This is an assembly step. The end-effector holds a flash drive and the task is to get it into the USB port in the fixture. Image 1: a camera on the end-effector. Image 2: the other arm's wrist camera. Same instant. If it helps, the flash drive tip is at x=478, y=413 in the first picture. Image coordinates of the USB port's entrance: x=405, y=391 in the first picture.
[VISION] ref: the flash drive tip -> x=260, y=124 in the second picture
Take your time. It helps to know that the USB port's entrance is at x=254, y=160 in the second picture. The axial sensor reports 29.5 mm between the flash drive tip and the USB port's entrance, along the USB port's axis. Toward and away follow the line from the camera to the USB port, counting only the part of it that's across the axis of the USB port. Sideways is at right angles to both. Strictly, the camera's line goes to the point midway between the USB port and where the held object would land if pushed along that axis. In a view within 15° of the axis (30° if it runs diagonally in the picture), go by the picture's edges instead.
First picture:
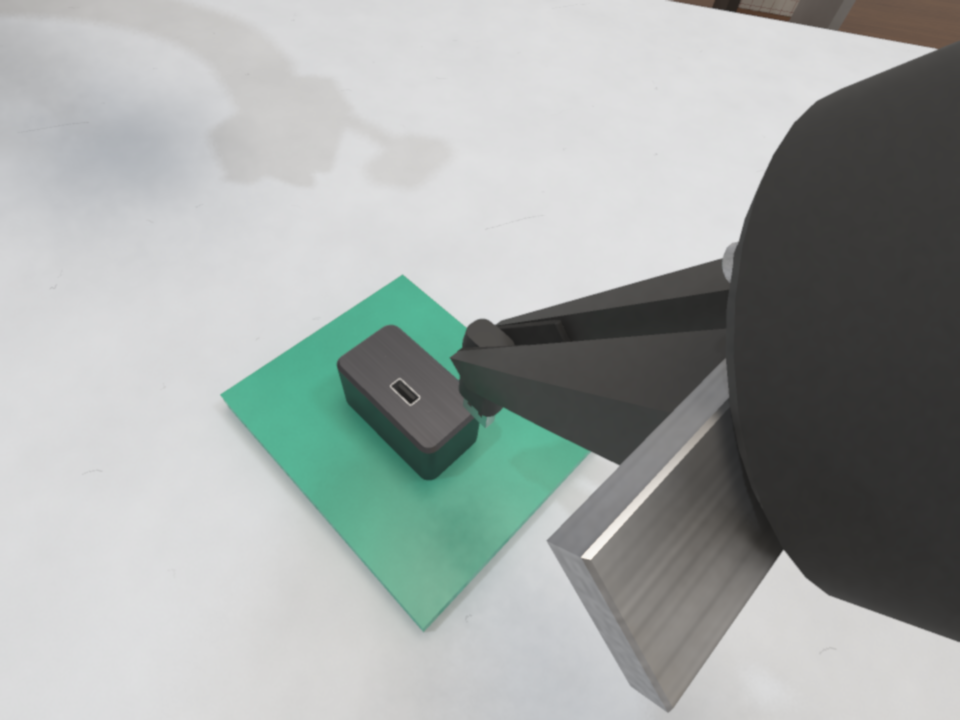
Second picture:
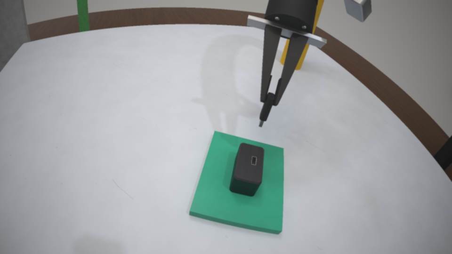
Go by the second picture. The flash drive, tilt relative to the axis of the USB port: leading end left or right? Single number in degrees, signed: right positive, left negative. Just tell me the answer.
0.0
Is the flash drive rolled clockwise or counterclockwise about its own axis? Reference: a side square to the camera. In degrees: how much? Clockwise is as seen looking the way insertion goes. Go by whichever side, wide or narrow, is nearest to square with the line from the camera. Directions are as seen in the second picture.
Can't tell exactly from this view: probably between 3.0 degrees counterclockwise and 37.0 degrees counterclockwise. I'd look again from closer, or from another side.
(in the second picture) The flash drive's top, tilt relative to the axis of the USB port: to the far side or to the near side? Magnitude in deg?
0.0 degrees
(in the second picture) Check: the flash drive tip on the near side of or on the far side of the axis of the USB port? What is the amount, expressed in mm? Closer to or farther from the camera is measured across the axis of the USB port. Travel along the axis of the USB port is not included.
36.6 mm to the far side
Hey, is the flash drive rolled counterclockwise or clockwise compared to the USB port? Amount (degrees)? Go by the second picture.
2.7 degrees clockwise
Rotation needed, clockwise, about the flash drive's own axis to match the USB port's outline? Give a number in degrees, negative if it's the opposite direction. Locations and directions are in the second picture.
-2.7
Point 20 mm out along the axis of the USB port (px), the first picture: x=402, y=366
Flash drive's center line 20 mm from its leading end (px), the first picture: x=482, y=384
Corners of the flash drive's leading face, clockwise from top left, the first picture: x=462, y=405, x=471, y=398, x=494, y=421, x=485, y=428
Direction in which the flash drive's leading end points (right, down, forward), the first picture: [-0.08, 0.55, 0.83]
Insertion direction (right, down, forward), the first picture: [-0.08, 0.55, 0.83]
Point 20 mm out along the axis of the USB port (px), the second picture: x=258, y=150
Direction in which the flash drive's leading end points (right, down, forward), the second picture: [-0.17, 0.72, 0.67]
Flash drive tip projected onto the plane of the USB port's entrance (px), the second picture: x=254, y=139
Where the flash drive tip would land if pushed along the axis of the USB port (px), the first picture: x=473, y=447
